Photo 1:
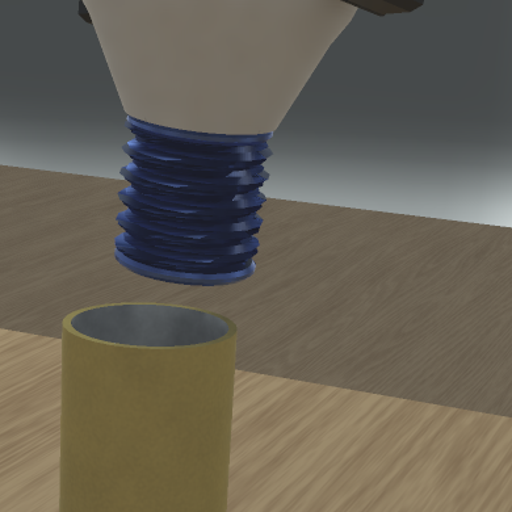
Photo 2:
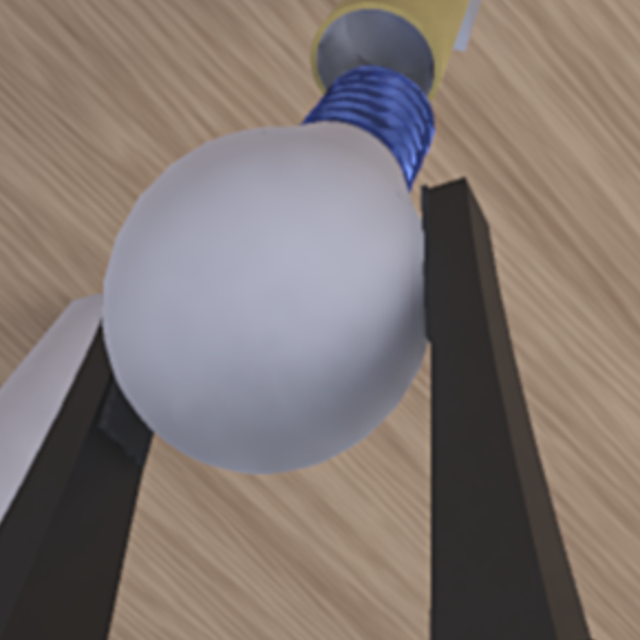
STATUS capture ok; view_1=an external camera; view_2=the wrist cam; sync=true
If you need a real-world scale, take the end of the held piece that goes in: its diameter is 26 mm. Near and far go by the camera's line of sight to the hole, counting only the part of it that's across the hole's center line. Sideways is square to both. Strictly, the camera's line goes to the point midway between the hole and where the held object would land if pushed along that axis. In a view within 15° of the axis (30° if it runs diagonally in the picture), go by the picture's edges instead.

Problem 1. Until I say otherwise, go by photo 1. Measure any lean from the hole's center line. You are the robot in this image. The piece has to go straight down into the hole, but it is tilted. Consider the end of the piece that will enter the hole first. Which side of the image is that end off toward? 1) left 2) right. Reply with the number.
1
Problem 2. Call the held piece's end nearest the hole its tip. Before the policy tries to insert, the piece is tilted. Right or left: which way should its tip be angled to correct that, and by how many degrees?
Right, 4 degrees
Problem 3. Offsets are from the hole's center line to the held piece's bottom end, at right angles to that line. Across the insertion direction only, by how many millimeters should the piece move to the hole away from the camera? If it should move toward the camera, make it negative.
-6 mm
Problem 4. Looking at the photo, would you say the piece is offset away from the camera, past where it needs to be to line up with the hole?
Yes
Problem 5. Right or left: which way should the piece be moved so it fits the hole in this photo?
left
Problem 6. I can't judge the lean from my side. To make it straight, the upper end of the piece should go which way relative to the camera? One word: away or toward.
away
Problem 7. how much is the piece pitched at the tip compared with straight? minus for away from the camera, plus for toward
-3°
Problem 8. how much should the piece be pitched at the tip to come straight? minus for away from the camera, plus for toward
+3°
